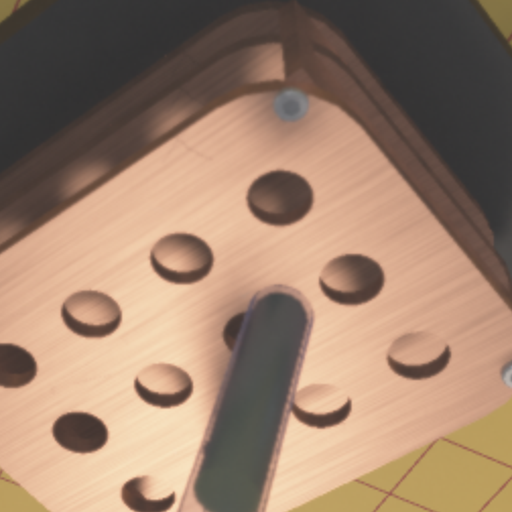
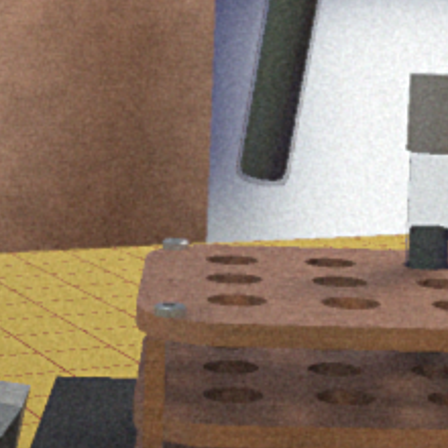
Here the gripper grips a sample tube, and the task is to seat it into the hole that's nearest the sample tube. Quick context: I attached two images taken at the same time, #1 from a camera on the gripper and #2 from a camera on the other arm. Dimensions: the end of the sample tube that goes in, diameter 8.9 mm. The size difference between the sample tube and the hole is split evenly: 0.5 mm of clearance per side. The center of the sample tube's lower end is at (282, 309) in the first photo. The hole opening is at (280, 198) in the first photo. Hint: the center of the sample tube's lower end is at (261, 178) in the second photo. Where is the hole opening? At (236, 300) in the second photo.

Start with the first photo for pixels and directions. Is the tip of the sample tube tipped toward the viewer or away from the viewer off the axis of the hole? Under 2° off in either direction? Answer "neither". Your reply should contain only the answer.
Away
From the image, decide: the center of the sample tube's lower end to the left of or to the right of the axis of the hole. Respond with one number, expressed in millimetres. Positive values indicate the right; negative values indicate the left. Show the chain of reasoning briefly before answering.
Tip at (282, 309), hole at (280, 198)
Gap along the axis ≈ 19.6 mm
Pushed straight in, it lands at (277, 228)
Its miss has a component of 4.0 px to the left
Scale that way ≈ 6.76 px/mm
Offset = 4.0 / 6.76 = 0.6 mm
Answer: -0.6
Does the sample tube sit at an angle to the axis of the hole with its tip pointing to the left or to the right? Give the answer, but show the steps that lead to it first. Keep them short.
Tip at (282, 309)
30 mm back along its center line: (237, 457)
If it were straight, that would be at (291, 474)
The difference has a component of 52.8 px to the left
At about 8.87 px/mm, that's 52.8 / 8.87 = 6.0 mm
Its rear end leans asin(6.0 / 30) = 12° that way, so its tip points to the right
Answer: Right
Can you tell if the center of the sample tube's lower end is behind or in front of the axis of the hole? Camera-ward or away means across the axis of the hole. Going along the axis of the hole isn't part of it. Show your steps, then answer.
The first photo: tip at (282, 309), hole at (280, 198)
The second photo: tip at (261, 178), hole at (236, 300)
Let g be the gap along the axis, d the offset away from the first photo's camera, and s the offset to the right in the first photo
s ≈ -0.6 mm
In the first photo it looks 15.1 mm out along the axis: 0.54 g + 0.84 d = 15.1
In the second photo it looks 20.0 mm out along the axis: 0.98 g + 0.17 d + 0.1 s = 20.0
Solving: g = 19.5 mm, d = 5.4 mm
Answer: Behind
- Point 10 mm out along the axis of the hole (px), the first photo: (282, 236)
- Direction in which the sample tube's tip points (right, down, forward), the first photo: [0.30, -0.45, 0.84]
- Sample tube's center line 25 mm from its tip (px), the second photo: (288, 30)
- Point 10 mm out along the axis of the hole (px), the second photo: (239, 239)
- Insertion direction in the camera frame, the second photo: [-0.04, 0.99, 0.12]
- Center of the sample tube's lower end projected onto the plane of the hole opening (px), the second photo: (256, 295)
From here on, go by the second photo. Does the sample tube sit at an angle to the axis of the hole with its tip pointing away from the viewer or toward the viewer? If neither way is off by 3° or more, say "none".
Away
